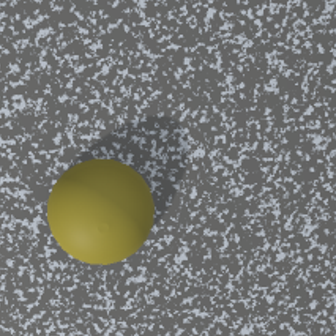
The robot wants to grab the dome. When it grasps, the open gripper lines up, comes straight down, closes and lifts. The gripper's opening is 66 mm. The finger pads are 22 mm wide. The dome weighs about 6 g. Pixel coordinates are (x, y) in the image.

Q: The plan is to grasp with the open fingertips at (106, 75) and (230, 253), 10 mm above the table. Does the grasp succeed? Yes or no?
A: No
